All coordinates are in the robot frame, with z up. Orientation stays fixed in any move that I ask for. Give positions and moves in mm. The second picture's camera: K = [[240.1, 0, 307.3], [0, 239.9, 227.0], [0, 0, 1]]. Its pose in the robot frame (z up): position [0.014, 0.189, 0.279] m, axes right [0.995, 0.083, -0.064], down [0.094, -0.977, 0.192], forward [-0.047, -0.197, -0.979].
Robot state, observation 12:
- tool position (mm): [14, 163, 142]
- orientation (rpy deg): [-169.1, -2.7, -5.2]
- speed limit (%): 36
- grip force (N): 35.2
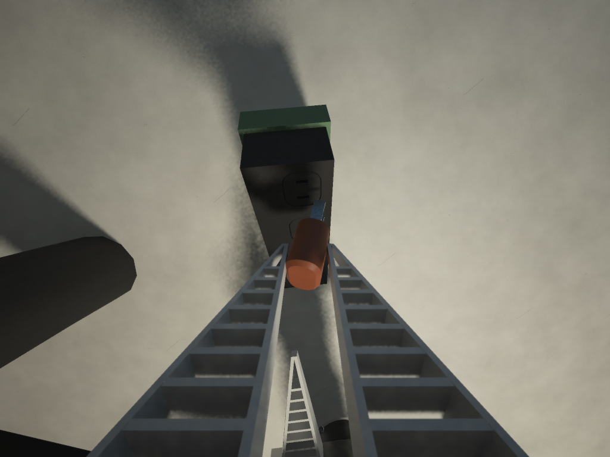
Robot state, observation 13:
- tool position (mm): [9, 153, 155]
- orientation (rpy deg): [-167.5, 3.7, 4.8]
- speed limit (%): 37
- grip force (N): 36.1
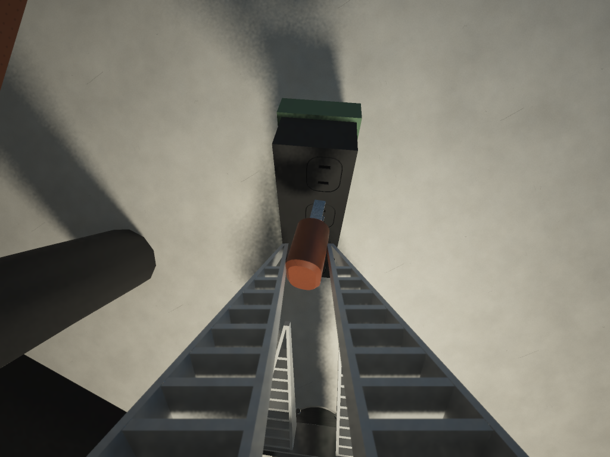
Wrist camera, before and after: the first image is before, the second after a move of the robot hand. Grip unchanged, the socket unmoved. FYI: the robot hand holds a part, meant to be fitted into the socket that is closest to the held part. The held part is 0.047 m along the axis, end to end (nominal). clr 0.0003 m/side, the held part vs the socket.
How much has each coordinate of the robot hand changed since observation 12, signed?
[-5, -10, 13]
